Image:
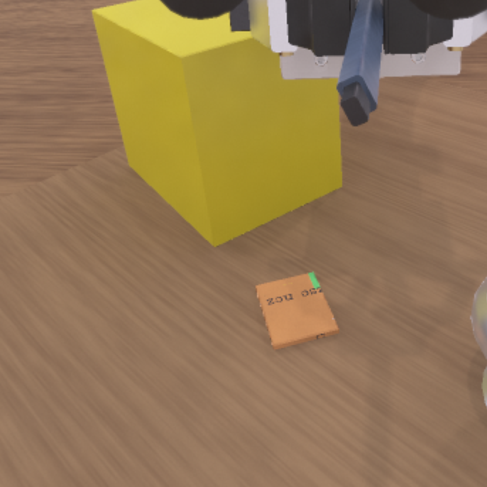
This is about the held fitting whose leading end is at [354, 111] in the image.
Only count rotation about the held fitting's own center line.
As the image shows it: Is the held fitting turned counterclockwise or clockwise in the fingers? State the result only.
Counterclockwise

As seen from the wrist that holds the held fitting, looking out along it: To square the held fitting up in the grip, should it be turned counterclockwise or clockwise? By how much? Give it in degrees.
26° counterclockwise

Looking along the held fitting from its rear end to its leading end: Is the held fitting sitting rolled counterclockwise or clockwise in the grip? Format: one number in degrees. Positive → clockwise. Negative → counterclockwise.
+26
